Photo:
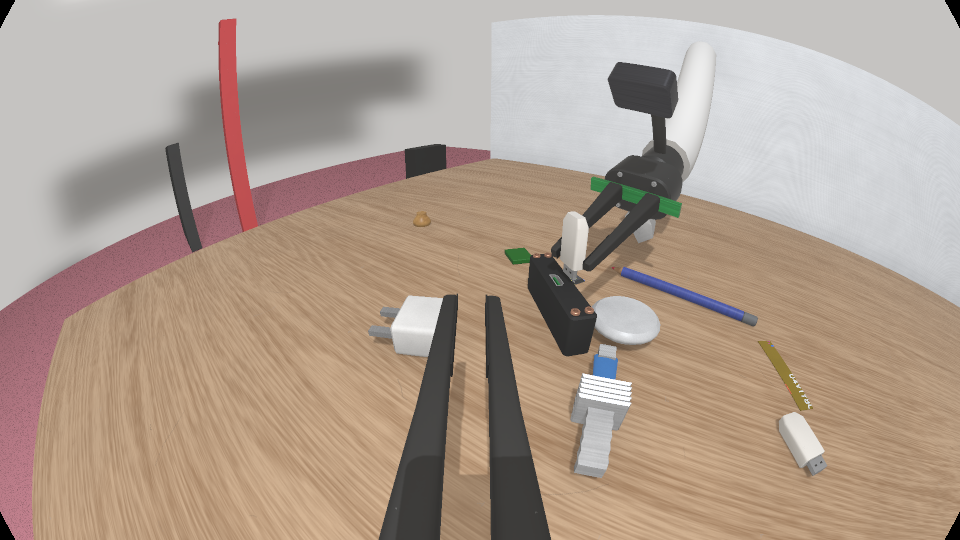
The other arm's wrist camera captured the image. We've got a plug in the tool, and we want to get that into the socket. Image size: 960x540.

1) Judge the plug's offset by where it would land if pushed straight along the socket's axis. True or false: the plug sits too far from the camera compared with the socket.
True

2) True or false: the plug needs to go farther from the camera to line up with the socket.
False

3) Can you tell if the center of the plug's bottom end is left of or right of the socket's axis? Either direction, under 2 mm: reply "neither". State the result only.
Right

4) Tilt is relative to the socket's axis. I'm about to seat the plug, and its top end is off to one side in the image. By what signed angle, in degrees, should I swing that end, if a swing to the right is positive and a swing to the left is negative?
2°

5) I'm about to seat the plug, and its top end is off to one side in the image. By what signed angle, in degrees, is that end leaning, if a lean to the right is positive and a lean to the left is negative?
-2°

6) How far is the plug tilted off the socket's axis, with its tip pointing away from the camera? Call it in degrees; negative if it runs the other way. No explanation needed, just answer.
1

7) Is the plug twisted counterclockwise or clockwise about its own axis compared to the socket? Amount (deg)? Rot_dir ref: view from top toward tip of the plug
Counterclockwise, 8 degrees

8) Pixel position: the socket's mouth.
[556, 279]

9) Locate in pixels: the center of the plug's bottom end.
[570, 275]

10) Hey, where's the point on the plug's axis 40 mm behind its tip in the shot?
[575, 222]

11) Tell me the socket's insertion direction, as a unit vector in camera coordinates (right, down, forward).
[-0.01, 0.88, 0.47]

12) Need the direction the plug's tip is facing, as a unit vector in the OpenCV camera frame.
[0.03, 0.88, 0.48]

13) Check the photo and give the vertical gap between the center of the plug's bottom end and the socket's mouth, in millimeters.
2.8 mm

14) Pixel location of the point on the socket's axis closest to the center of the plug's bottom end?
[557, 276]

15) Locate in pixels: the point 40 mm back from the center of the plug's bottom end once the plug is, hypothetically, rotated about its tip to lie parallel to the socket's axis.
[577, 222]

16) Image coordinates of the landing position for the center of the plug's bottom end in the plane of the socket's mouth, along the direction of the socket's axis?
[569, 279]

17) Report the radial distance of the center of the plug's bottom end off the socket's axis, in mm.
9.9 mm
